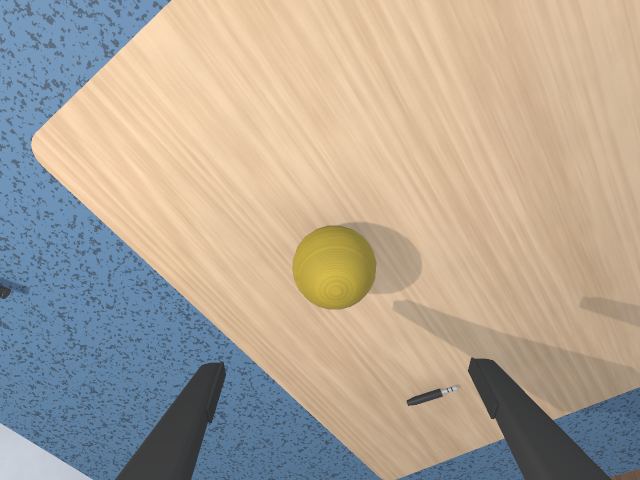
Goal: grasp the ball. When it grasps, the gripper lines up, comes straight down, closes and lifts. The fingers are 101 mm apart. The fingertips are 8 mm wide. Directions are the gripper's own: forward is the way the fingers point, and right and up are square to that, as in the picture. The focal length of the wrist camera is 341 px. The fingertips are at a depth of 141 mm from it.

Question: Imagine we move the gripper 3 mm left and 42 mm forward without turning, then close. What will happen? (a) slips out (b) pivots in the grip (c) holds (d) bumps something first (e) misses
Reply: e

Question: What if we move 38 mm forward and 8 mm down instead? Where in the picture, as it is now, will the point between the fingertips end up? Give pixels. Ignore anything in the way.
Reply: (341, 320)

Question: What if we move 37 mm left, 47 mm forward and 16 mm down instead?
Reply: (272, 322)

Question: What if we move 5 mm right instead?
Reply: (359, 365)

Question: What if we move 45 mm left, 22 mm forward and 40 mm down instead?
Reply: (256, 389)
